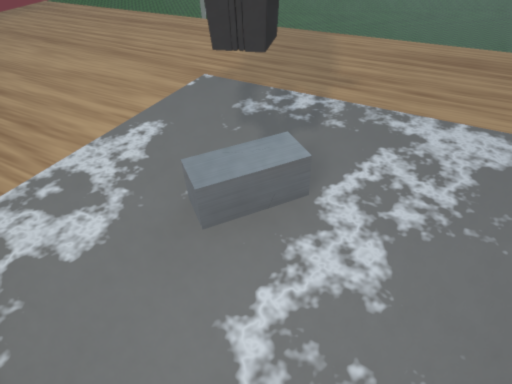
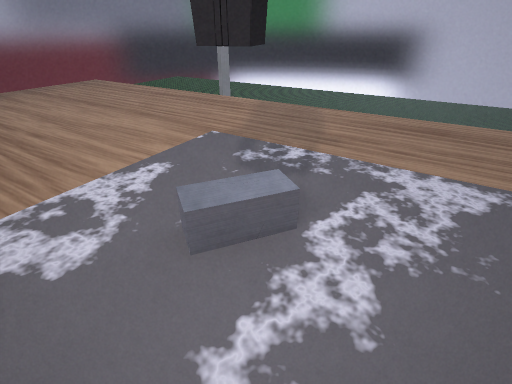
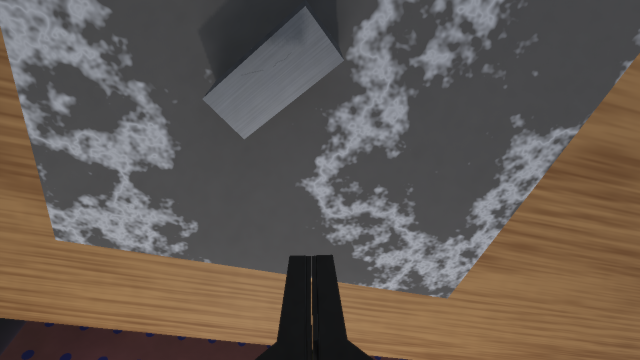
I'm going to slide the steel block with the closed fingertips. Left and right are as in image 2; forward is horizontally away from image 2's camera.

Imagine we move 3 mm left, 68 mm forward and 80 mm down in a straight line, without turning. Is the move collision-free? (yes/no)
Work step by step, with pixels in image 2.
Path of the gripper's tip: (232, 44) to (240, 184)
Height above the table: 97 mm to 18 mm
After 94 mm, a finger hits the steel block at (233, 182).
Answer: no
